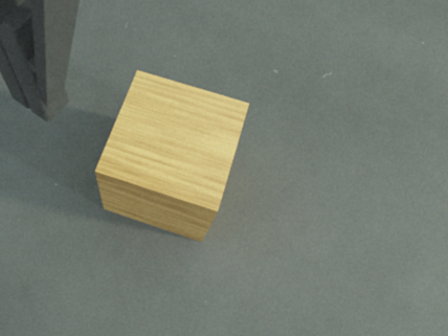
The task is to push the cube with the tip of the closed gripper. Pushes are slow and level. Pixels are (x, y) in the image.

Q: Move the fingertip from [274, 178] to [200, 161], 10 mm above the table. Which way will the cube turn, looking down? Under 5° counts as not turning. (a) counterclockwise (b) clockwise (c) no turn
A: a

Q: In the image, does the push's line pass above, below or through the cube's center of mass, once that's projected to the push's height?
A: Above it

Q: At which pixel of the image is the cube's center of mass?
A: [171, 160]

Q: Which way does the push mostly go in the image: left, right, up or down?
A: left
